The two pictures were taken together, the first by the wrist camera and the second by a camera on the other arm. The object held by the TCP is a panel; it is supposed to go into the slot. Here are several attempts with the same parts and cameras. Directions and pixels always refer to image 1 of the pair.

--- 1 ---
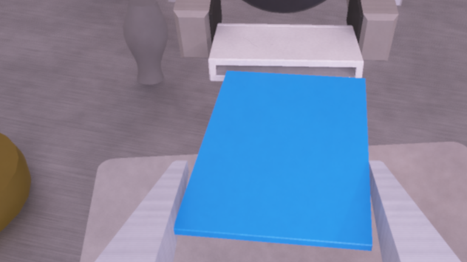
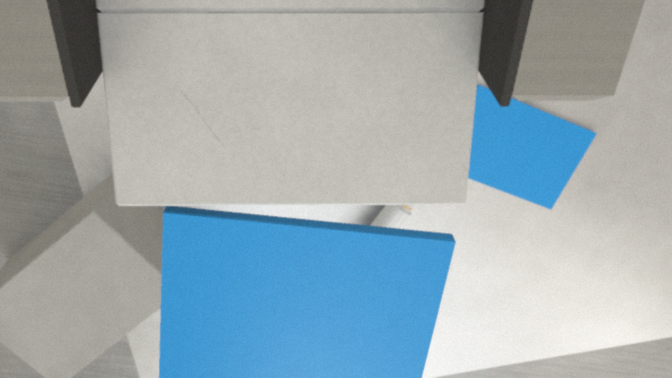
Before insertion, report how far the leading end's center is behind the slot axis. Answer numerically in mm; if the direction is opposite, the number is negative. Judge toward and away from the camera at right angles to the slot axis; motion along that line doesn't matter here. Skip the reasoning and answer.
-0.3
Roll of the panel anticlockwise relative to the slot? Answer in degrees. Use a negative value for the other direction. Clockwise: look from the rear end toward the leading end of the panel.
1
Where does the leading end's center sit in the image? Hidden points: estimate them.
(295, 76)

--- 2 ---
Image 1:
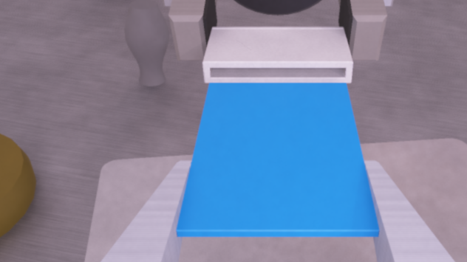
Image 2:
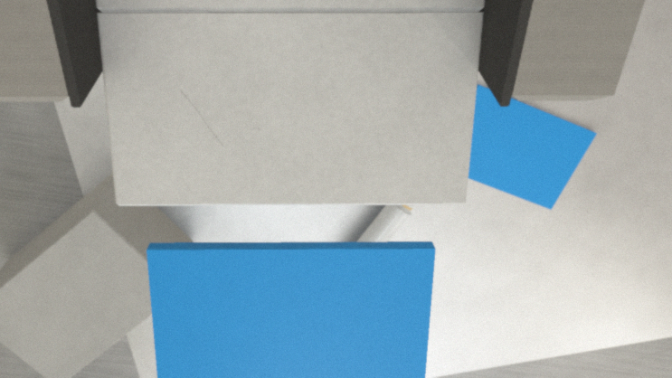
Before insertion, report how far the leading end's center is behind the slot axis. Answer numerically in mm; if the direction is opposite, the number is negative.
0.0
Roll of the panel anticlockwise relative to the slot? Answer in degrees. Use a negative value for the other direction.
0
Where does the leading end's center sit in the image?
(277, 85)
